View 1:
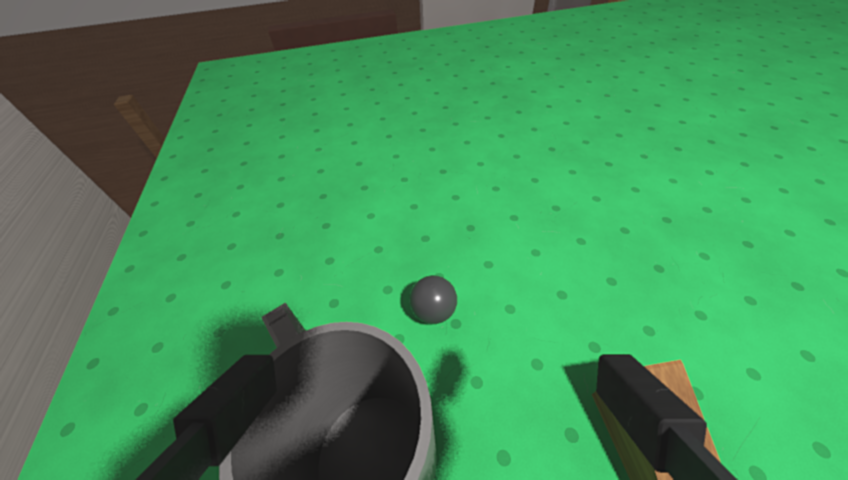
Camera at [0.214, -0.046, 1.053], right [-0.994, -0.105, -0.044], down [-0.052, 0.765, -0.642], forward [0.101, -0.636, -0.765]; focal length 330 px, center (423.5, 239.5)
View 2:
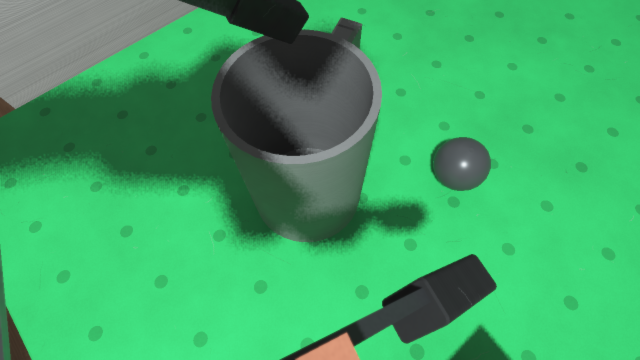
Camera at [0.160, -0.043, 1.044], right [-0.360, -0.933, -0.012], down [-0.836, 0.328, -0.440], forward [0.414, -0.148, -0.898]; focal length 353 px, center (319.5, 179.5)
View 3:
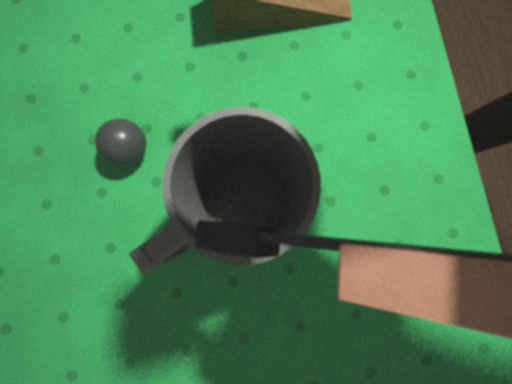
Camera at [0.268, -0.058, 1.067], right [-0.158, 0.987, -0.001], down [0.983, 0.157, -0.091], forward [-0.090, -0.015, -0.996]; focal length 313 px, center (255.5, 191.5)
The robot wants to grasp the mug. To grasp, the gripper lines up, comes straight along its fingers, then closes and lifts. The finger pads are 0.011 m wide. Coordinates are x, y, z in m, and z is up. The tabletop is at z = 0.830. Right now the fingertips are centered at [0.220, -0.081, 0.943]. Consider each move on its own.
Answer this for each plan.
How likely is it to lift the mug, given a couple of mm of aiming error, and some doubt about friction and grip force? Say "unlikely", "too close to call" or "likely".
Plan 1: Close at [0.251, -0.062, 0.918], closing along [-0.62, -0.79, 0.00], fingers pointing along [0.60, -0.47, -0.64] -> likely
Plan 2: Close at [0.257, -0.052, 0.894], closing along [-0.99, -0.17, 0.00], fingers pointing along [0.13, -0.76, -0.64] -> too close to call
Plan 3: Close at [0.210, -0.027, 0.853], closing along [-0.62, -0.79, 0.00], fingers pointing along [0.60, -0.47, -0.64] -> unlikely
